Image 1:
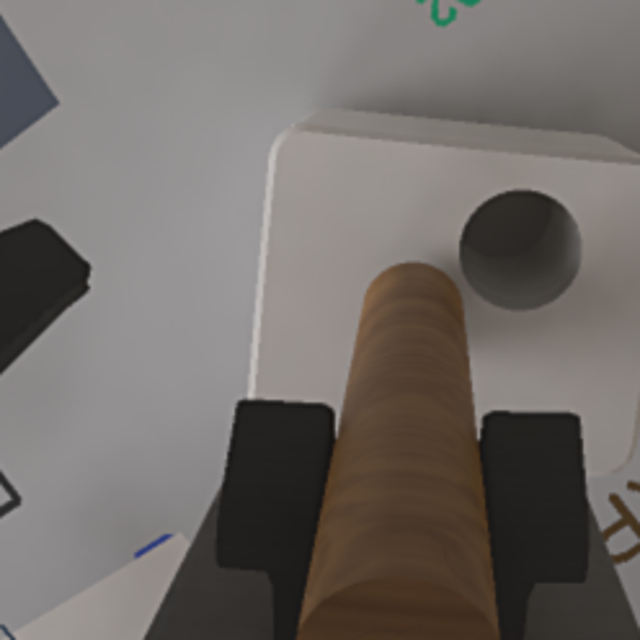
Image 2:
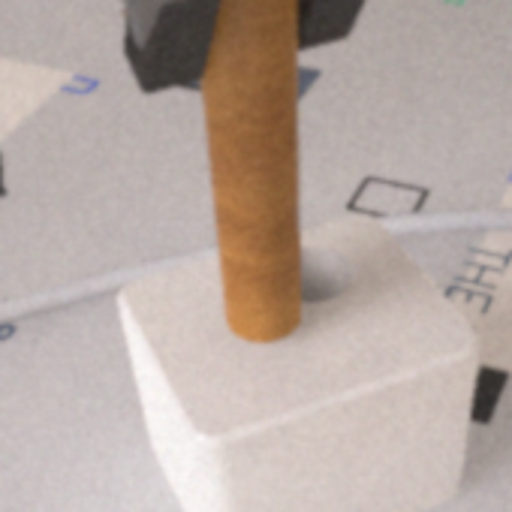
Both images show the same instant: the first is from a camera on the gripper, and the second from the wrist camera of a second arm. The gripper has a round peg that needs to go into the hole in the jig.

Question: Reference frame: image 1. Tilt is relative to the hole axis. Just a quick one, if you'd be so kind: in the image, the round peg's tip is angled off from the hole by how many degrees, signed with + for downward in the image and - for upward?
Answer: -3°

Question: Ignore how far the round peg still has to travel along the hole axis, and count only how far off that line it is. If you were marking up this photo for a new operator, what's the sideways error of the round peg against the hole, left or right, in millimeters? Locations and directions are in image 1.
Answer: Left, 14.3 mm

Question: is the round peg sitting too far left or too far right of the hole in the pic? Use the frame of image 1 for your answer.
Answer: too far left

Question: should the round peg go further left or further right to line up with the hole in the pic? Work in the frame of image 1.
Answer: further right

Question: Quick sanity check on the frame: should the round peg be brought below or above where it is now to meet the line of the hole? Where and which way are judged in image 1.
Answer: Above

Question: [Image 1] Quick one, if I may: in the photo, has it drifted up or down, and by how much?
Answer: Down, 7.7 mm
